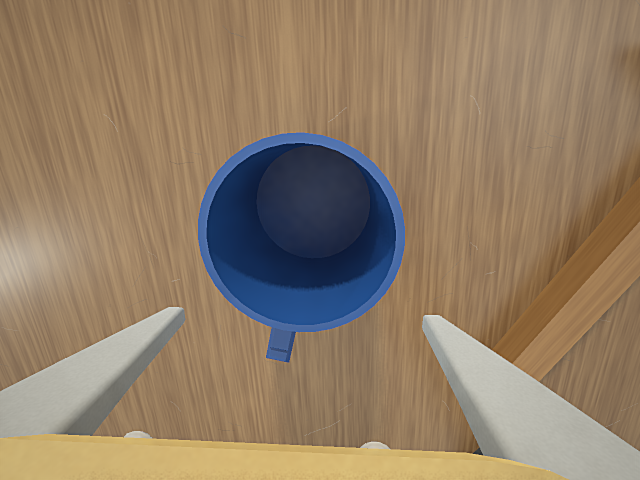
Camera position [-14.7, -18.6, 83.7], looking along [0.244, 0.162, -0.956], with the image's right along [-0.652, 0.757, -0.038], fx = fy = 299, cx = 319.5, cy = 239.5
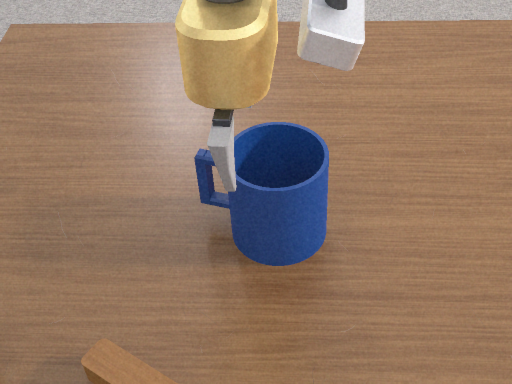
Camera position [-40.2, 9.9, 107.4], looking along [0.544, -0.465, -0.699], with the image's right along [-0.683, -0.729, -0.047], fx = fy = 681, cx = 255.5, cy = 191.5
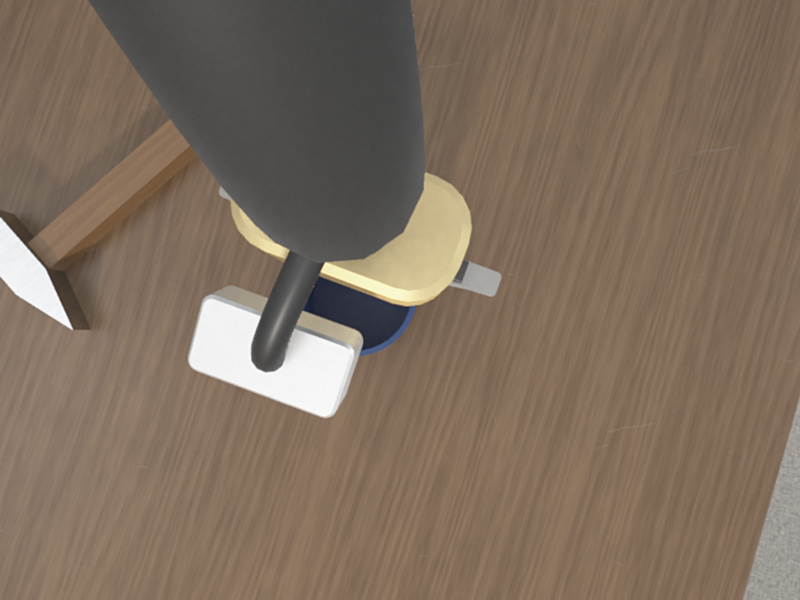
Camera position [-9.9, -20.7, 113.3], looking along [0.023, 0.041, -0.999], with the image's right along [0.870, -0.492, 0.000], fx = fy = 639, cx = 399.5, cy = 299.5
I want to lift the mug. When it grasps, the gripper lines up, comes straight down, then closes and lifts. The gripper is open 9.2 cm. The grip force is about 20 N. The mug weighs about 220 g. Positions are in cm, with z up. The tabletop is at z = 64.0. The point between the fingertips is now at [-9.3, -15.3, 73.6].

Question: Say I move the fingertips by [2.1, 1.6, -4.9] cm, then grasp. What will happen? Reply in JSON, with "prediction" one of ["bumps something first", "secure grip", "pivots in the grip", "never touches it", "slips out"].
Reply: {"prediction": "secure grip"}

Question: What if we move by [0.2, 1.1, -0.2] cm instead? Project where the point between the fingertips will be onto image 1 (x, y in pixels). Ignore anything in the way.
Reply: [319, 334]

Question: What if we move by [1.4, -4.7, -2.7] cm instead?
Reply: [208, 246]

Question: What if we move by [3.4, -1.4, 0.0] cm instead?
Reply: [221, 353]
